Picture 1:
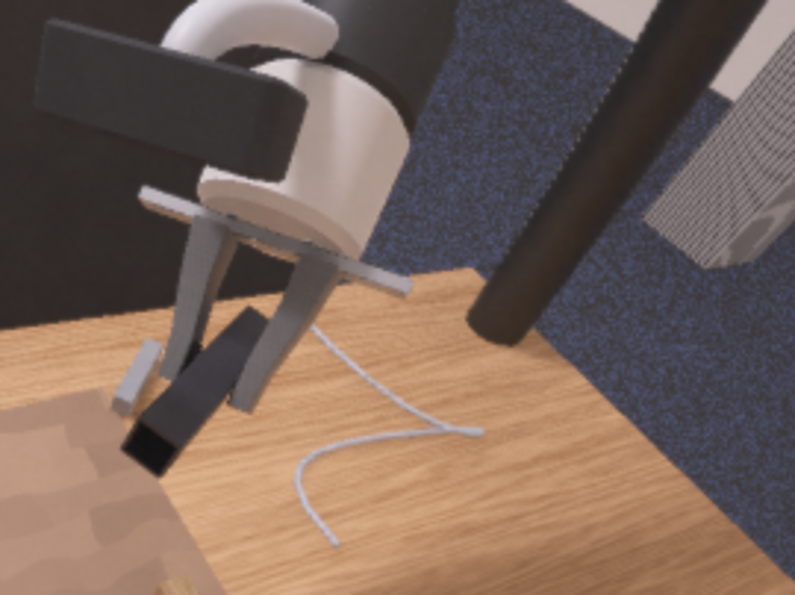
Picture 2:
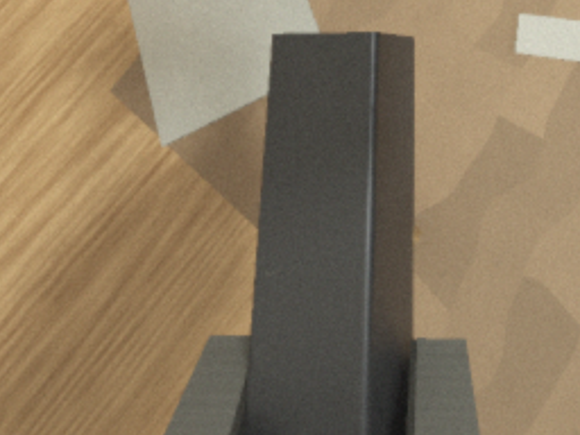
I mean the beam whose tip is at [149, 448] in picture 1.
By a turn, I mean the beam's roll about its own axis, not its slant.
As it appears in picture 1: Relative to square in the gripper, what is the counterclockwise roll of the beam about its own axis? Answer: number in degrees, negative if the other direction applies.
-17
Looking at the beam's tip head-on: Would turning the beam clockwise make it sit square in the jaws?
no
